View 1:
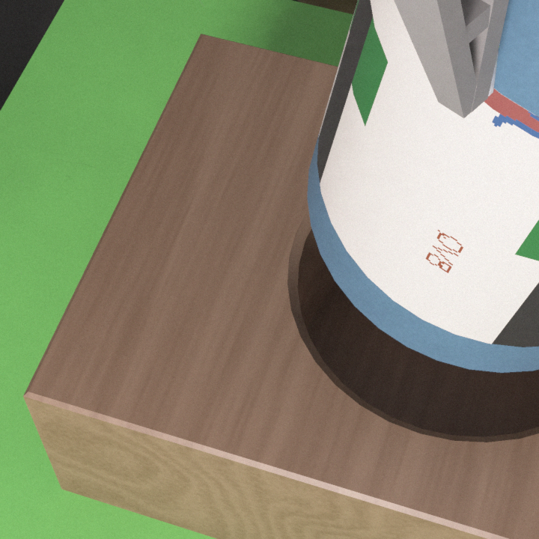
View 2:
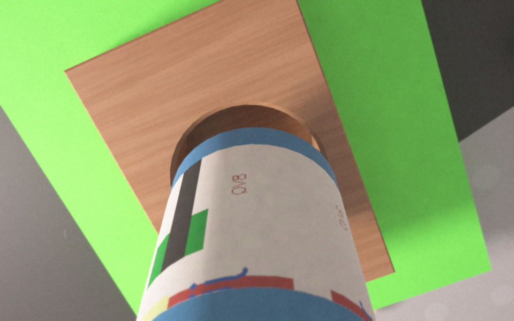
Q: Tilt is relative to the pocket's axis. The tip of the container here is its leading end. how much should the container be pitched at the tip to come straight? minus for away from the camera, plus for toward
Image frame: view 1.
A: +5°
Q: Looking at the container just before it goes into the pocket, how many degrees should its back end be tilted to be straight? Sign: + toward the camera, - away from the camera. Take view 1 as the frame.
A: -5°
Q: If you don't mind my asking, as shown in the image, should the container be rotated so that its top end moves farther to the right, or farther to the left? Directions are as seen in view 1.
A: Its top end should move 9° farther to the left.
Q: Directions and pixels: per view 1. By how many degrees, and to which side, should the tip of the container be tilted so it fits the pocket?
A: 9° to the right
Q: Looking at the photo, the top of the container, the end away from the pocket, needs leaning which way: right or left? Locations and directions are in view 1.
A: left
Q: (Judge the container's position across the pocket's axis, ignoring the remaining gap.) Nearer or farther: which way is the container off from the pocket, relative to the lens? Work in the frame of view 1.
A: Farther
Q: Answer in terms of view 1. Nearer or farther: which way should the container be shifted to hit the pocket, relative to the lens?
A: Nearer
